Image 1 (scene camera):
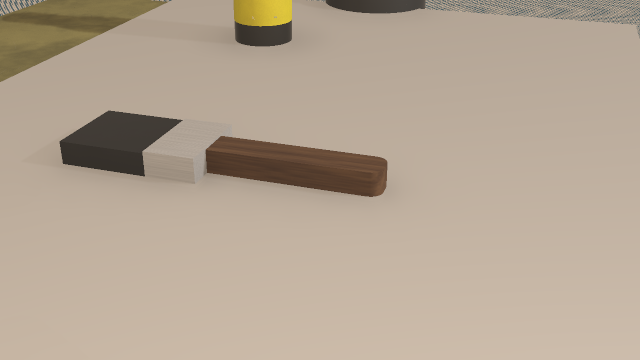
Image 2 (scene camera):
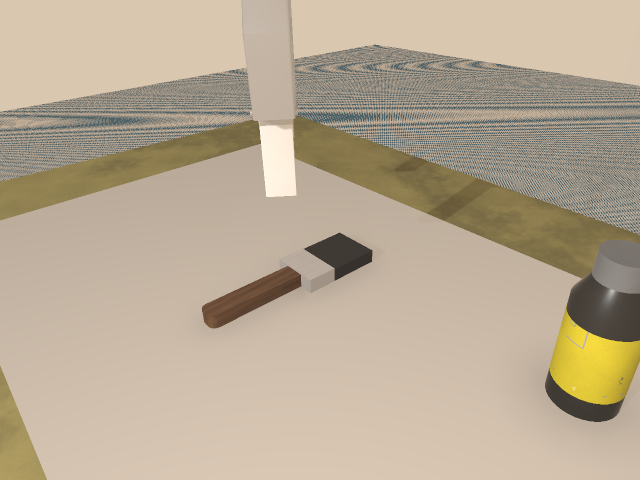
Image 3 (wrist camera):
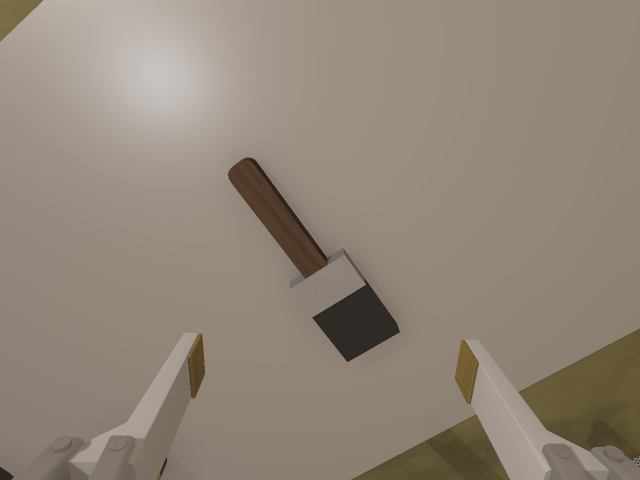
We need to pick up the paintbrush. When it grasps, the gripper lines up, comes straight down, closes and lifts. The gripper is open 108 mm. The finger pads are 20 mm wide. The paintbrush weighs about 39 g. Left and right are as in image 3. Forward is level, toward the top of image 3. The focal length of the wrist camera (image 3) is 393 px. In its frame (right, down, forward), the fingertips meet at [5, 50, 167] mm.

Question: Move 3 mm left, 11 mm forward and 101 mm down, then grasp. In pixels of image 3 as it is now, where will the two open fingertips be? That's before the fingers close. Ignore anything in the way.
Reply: [239, 246] and [403, 251]

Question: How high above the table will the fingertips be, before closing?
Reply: 6 mm

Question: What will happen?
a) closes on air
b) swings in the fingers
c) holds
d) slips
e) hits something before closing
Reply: c

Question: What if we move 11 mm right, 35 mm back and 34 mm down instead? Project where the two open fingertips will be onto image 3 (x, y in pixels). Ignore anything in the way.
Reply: [248, 370] and [449, 374]

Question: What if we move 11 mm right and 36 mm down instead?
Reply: [244, 311] and [455, 316]
